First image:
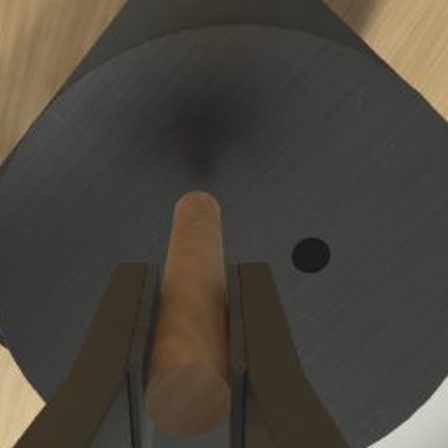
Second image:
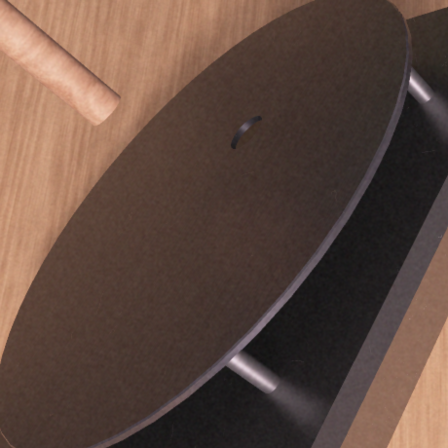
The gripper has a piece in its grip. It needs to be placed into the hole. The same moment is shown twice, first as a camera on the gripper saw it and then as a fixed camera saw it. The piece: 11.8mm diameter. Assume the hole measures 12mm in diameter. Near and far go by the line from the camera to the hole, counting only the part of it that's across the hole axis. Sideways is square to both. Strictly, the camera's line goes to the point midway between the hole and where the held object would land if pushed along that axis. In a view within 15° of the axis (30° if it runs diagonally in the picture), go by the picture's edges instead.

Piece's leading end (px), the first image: (197, 213)
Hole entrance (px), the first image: (310, 255)
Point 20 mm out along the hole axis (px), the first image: (322, 284)
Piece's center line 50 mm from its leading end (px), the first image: (192, 310)
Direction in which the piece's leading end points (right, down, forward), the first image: [-0.01, -0.32, 0.95]
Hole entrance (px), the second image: (246, 132)
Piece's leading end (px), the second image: (106, 110)
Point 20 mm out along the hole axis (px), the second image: (193, 84)
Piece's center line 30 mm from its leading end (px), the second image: (21, 40)
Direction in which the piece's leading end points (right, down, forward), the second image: [0.61, 0.58, 0.54]
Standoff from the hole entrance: 23.8 mm
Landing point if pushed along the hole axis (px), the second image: (167, 160)
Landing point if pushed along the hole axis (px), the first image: (199, 186)
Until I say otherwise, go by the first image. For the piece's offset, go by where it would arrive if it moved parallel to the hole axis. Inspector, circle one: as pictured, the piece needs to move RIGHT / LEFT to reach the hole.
Right
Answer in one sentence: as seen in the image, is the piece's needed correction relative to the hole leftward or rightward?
Its needed correction is rightward.
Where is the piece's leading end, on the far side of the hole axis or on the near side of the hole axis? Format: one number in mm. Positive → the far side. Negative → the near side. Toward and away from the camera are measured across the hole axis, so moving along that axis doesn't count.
-29.0
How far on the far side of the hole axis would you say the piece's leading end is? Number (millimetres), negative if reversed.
-29.0
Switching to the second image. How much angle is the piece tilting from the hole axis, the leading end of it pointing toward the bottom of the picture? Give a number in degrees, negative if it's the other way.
0
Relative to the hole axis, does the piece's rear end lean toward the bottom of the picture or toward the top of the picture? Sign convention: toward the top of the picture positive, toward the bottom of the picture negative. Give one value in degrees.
0
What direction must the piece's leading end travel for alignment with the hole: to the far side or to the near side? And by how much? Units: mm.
Near side, 34.6 mm
